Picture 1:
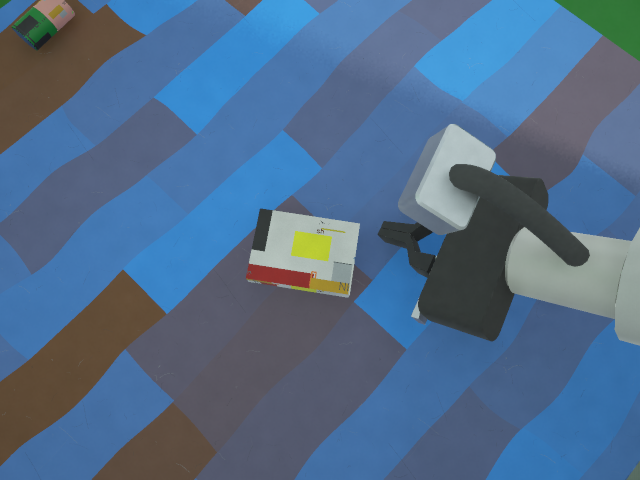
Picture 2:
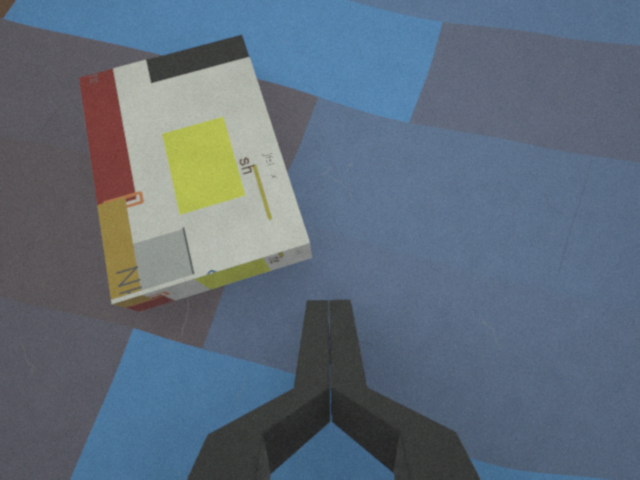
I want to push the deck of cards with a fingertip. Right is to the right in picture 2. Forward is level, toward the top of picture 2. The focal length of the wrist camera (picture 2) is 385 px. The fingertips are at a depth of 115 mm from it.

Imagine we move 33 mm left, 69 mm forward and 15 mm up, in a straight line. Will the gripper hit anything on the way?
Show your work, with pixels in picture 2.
Path of the gripper's tip: (328, 317) to (223, 93)
Height above the table: 8 mm to 23 mm
After 16 mm, a finger hits the deck of cards at (282, 251).
Answer: Yes

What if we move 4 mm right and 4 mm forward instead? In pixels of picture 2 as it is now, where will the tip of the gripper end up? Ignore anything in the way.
(340, 303)

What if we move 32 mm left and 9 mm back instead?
(219, 350)

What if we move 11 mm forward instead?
(328, 281)

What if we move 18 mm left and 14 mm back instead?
(267, 367)

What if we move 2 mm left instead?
(322, 317)

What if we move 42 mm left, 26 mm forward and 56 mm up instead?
(101, 140)
